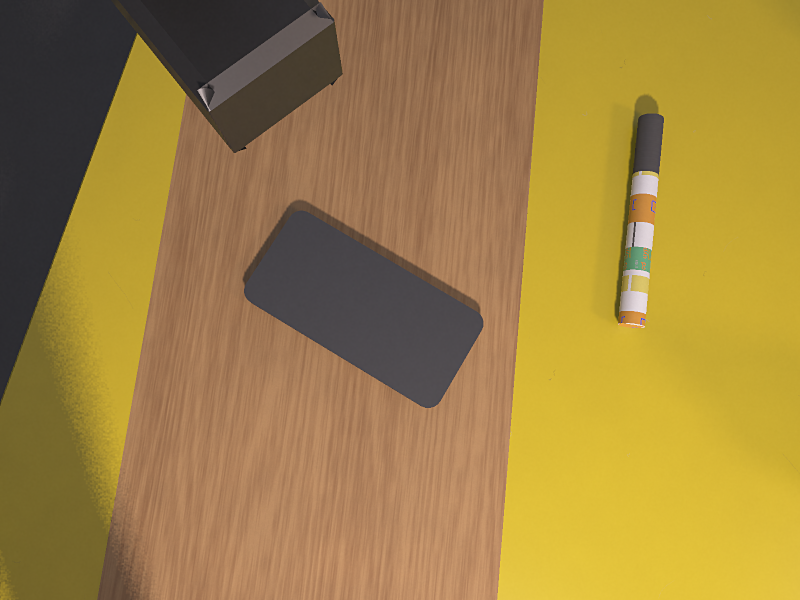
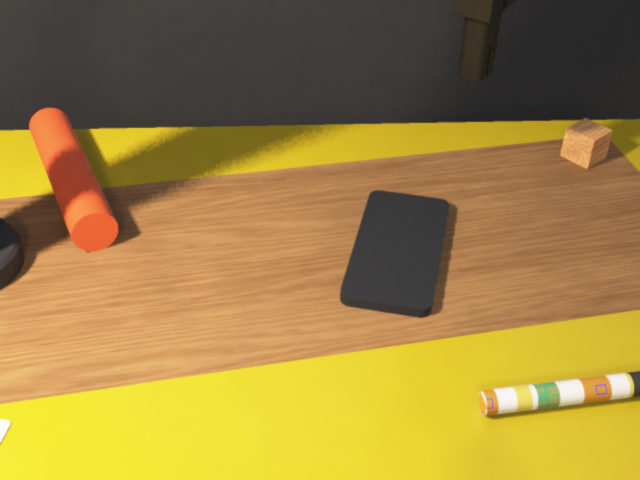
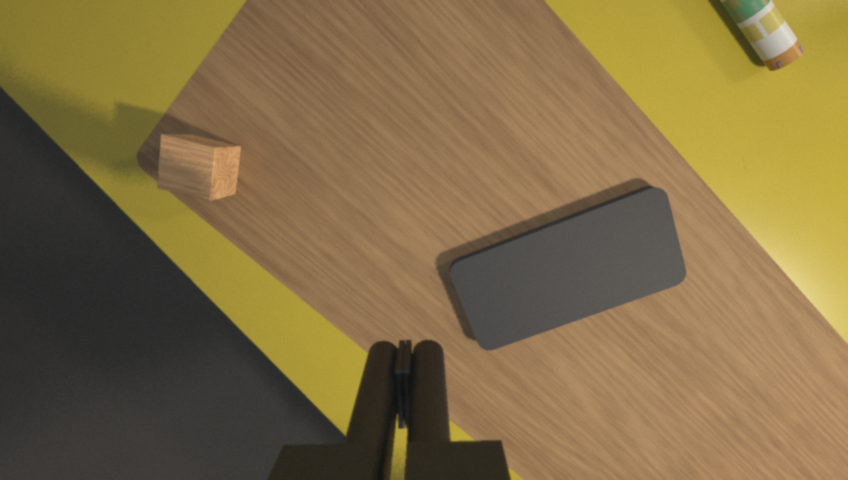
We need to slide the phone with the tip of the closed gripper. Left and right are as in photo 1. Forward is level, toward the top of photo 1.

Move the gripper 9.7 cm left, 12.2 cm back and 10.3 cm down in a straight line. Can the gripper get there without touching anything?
Yes.
